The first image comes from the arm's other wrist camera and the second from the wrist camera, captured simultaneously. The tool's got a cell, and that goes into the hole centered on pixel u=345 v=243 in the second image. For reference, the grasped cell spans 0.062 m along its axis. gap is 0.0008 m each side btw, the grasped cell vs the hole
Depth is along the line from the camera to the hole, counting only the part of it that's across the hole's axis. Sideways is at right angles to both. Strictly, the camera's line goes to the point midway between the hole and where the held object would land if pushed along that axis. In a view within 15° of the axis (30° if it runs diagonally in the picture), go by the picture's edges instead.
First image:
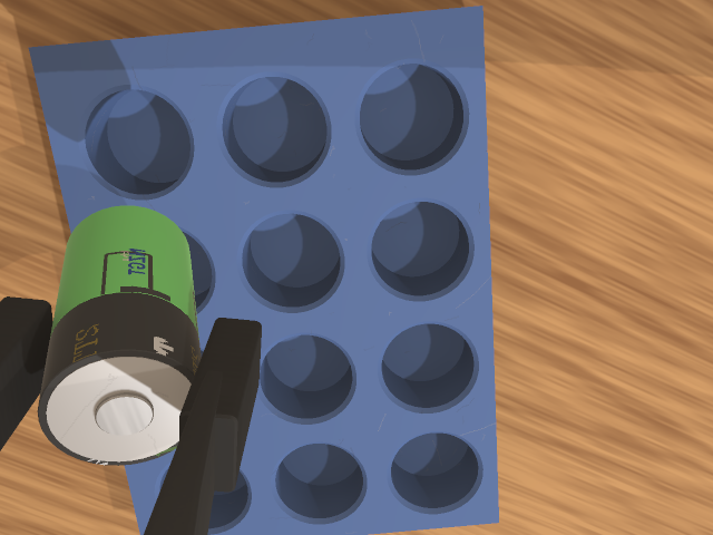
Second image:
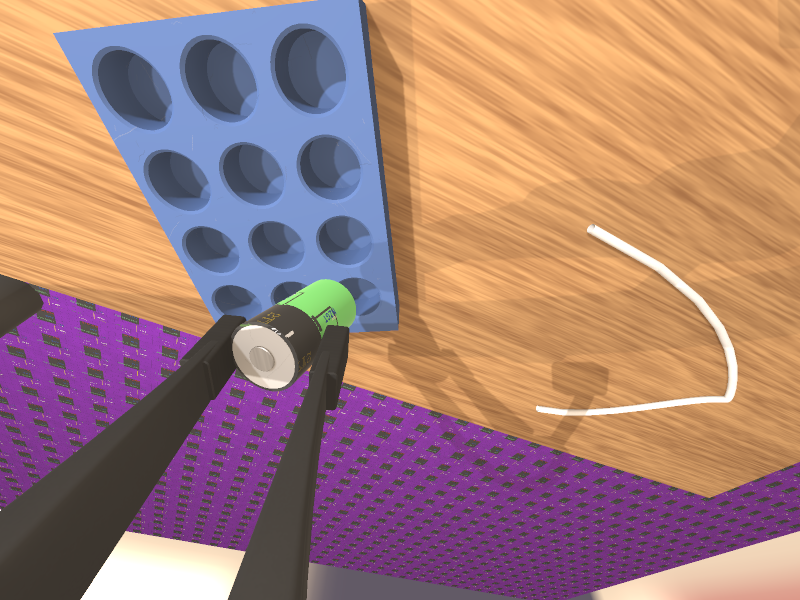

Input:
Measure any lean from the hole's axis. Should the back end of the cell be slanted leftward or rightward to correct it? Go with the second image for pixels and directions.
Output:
It should be slanted rightward.
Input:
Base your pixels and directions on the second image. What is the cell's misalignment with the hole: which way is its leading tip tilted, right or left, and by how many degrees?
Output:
Right, 18.9 degrees
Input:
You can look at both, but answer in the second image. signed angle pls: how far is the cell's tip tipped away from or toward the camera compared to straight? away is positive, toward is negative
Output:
+10.2°
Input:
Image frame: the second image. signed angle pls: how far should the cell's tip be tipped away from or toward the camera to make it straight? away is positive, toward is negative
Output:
-10.2°
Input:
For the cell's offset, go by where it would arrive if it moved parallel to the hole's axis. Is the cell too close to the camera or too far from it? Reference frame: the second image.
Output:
Too far
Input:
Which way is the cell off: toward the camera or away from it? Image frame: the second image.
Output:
Away from the camera, 19 mm.
